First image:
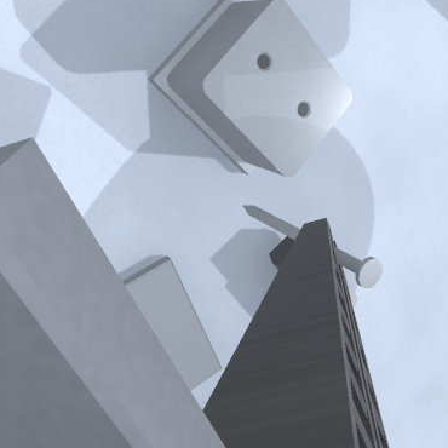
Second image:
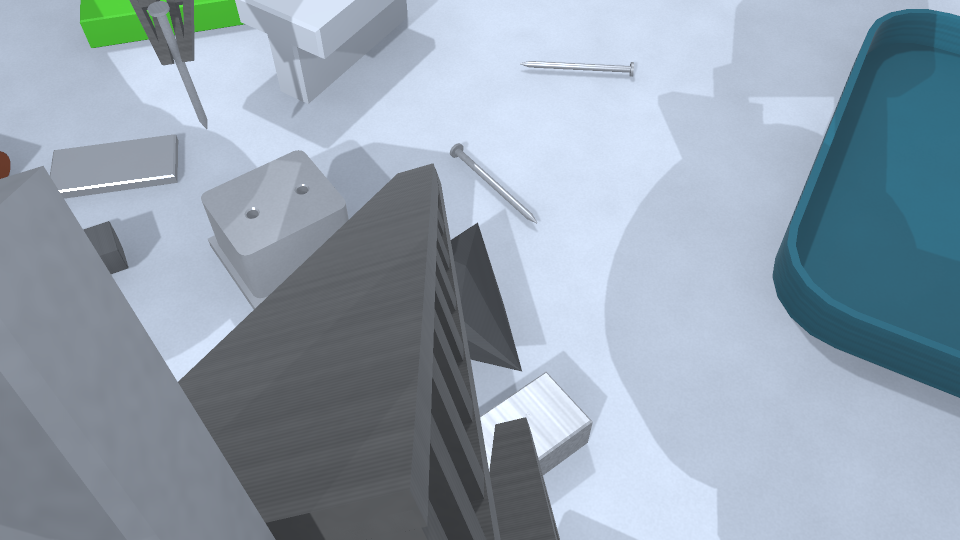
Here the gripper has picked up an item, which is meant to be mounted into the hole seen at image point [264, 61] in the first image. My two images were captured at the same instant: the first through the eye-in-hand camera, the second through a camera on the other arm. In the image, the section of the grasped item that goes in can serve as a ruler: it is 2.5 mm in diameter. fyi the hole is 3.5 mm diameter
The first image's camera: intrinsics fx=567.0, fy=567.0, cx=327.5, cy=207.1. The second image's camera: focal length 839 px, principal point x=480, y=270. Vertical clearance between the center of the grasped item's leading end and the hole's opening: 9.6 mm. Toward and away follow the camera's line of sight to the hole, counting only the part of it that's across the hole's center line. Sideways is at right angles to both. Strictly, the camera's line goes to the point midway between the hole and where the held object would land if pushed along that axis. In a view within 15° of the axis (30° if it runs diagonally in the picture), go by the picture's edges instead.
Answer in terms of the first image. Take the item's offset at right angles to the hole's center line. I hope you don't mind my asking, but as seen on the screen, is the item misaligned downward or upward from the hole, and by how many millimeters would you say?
Downward, 34.0 mm
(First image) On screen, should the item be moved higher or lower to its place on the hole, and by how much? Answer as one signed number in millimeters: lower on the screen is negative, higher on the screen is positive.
+34.0 mm
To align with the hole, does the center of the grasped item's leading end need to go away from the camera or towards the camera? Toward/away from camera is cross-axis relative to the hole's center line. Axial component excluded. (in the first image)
away
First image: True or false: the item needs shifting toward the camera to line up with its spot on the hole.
False
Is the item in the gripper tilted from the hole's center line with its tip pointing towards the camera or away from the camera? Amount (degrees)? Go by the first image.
2 deg towards
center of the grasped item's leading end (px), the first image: x=243, y=205
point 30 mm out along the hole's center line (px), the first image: x=342, y=67
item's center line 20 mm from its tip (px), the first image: x=292, y=232
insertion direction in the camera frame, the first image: [-0.60, -0.24, 0.76]
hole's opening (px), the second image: x=302, y=189
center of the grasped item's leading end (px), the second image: x=206, y=128
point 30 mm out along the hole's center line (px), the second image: x=284, y=114
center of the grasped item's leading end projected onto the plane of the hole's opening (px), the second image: x=214, y=151
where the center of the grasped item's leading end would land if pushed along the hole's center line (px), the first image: x=224, y=196
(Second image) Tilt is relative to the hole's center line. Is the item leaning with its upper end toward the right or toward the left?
Its upper end is leaning toward the left.
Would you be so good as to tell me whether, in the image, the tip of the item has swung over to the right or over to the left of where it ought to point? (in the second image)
It has swung 2° over to the right.
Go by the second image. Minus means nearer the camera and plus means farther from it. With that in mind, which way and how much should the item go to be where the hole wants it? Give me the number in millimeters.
-25.7 mm
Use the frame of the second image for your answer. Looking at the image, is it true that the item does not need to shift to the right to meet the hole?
No
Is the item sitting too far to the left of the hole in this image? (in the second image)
Yes
